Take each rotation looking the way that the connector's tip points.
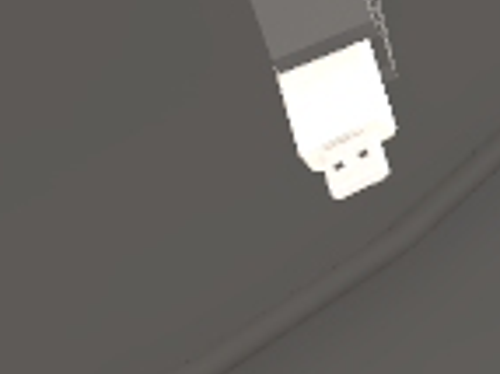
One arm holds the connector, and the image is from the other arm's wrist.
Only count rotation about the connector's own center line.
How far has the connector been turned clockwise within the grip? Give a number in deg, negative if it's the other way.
+8
